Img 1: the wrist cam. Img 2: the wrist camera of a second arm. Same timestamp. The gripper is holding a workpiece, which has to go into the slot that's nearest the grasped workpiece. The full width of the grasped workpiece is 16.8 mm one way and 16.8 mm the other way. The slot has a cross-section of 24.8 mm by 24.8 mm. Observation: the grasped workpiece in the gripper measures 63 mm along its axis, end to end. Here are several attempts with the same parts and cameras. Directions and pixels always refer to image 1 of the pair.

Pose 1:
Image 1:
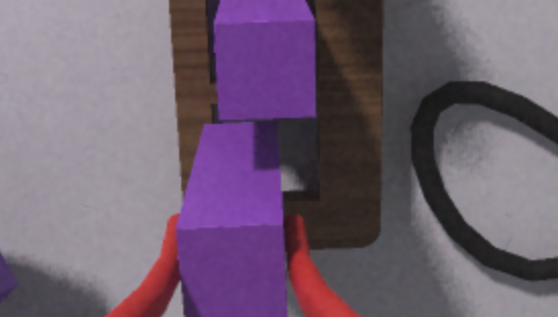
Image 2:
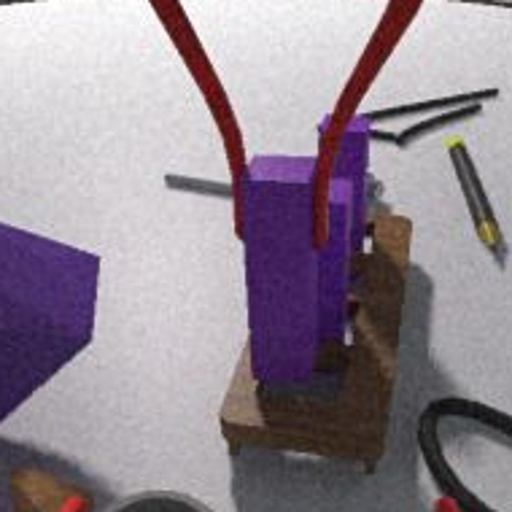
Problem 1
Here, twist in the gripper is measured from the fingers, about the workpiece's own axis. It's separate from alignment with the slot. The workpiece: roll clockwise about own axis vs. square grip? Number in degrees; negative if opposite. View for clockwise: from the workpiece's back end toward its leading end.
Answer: -3

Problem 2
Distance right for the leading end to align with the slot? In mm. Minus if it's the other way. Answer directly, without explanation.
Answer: 5.5

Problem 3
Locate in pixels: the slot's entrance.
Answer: (266, 152)

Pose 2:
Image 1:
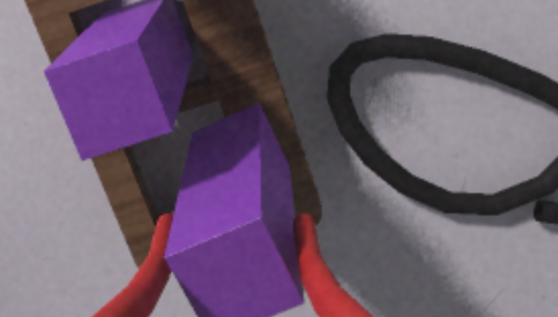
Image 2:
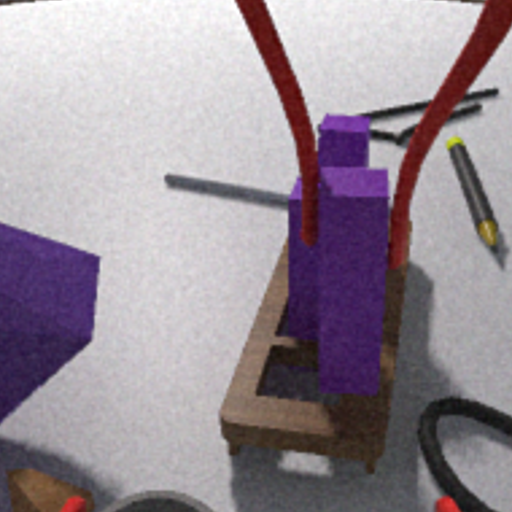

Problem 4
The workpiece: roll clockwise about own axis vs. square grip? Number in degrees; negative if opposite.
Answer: -25

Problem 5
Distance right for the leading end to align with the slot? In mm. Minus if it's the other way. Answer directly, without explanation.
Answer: -12.3

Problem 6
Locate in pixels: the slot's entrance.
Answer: (185, 165)

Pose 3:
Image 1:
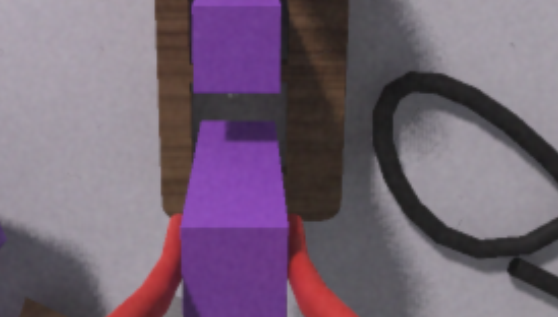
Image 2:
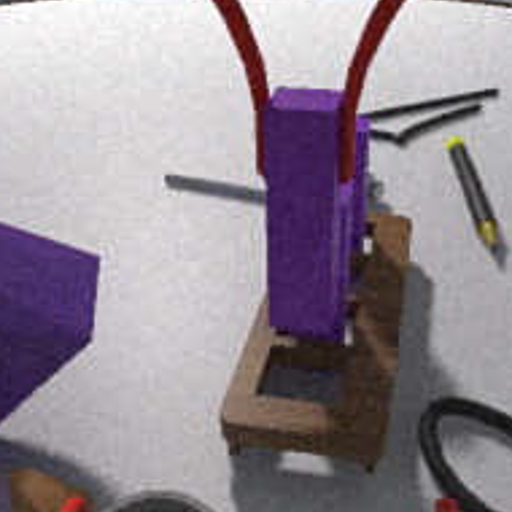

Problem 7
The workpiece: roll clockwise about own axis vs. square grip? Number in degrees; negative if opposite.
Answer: 0

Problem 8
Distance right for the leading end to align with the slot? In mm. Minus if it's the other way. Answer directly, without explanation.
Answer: 0.0

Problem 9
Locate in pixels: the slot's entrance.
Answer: (239, 130)

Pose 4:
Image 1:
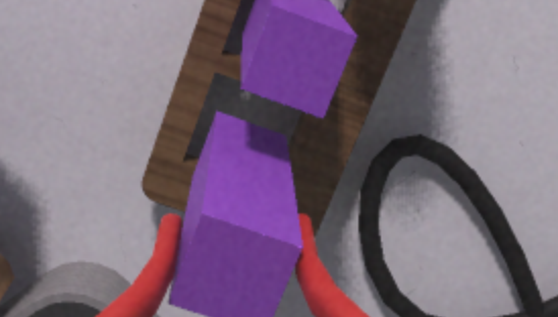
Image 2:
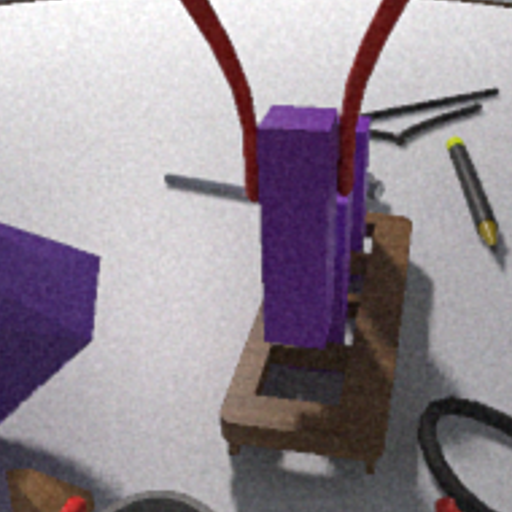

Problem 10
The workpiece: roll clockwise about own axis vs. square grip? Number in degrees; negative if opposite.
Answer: 20

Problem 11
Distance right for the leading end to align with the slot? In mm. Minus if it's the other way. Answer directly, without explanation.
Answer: 1.4

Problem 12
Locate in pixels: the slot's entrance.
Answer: (245, 134)

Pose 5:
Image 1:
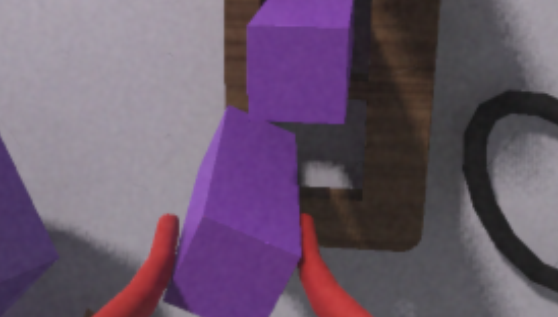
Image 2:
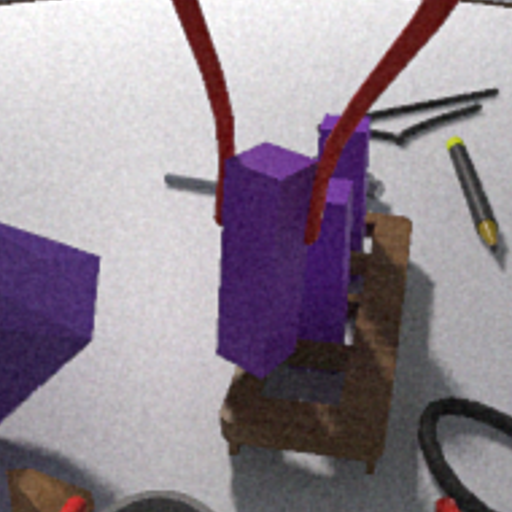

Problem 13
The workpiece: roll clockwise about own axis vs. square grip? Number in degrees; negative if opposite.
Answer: 24

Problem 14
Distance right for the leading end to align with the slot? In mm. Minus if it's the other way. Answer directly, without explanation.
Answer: 14.2

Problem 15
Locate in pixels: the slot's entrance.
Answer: (311, 149)
